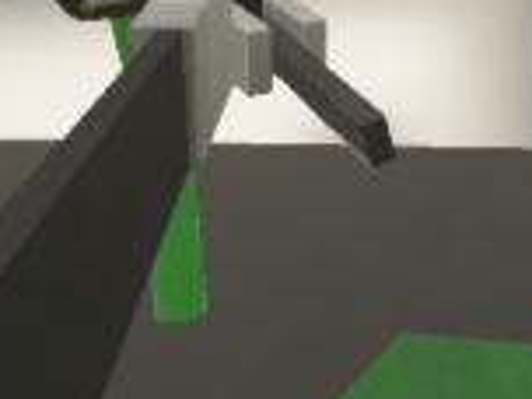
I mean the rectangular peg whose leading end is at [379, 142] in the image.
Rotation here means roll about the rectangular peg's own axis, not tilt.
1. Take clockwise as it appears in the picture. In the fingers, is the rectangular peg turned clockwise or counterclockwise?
Counterclockwise
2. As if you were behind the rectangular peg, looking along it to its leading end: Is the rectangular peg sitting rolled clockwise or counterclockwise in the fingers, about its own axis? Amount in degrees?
15 degrees clockwise
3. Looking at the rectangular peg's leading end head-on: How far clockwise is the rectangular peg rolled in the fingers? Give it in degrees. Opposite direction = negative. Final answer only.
-15
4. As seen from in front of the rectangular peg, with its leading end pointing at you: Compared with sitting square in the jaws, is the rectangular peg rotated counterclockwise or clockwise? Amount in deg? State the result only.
15 degrees counterclockwise
